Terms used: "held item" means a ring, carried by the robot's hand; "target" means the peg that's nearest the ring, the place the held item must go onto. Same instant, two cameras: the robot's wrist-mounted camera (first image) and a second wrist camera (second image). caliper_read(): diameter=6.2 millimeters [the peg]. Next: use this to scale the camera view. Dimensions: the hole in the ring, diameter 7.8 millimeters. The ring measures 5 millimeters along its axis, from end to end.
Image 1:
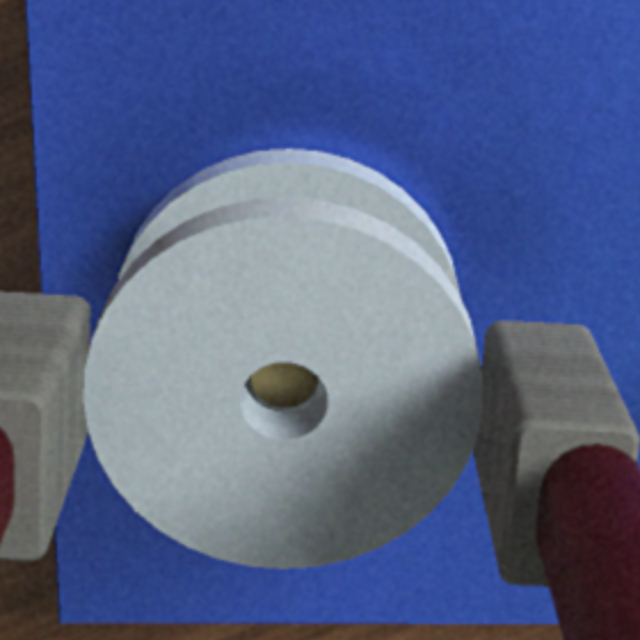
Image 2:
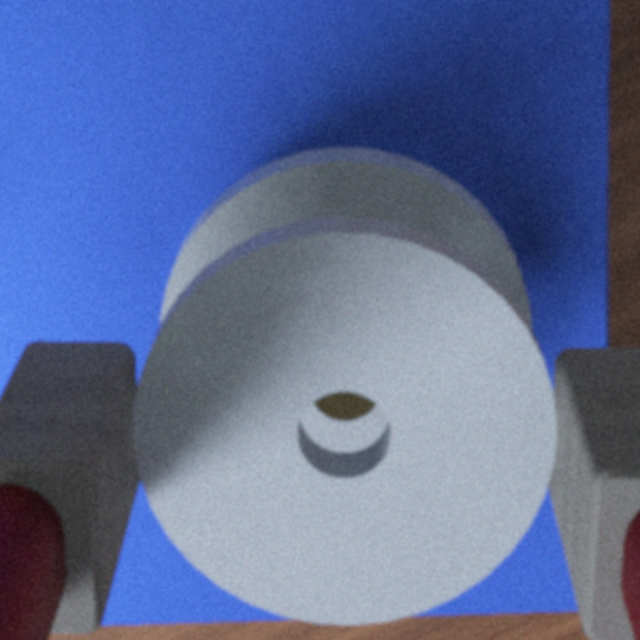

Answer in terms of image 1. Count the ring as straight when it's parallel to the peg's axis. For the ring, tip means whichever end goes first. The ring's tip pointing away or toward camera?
toward
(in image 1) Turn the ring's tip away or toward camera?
away
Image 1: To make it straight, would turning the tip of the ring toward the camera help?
No
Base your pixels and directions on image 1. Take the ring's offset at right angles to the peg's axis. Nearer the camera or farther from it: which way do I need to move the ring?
Farther from it.
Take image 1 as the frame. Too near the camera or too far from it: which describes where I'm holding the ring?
Too near the camera.
